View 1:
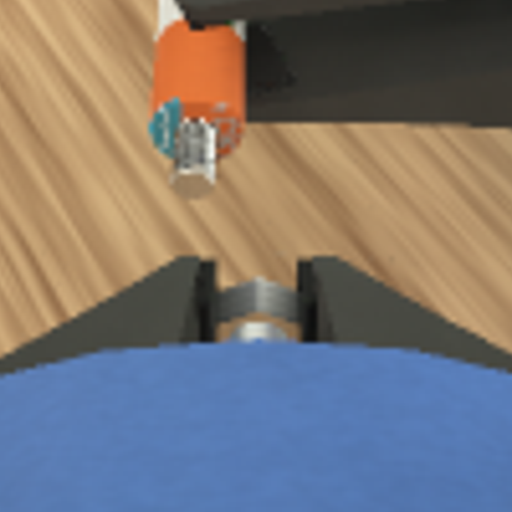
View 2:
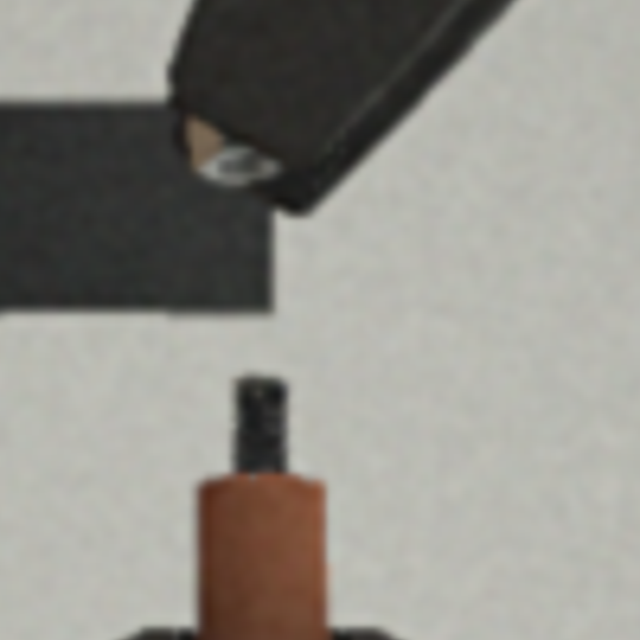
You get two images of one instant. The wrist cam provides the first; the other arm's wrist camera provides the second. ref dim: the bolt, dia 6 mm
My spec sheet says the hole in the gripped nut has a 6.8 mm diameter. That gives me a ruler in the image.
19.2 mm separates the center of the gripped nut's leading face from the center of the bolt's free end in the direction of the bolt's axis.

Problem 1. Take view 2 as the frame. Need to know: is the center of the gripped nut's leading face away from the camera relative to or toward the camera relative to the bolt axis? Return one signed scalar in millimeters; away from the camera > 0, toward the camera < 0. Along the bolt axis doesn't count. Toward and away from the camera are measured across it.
-8.4
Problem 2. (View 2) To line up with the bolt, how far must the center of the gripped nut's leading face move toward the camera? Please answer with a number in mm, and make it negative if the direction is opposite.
-8.4
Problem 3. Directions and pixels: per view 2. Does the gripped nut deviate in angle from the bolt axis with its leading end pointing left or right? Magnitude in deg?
7° right
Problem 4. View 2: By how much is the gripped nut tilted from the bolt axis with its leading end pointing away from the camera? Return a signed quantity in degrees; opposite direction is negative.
0
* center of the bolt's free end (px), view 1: (193, 185)
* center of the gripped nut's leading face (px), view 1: (257, 302)
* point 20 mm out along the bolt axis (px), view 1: (188, 302)
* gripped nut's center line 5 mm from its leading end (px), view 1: (257, 337)
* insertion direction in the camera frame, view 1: [0.00, -0.71, 0.70]
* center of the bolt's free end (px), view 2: (261, 380)
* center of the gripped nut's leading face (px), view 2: (251, 164)
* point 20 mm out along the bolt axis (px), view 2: (261, 184)
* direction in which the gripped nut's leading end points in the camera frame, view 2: [0.11, 0.99, -0.09]
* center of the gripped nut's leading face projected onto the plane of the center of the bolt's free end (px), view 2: (251, 361)
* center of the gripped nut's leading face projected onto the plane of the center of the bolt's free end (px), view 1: (257, 189)
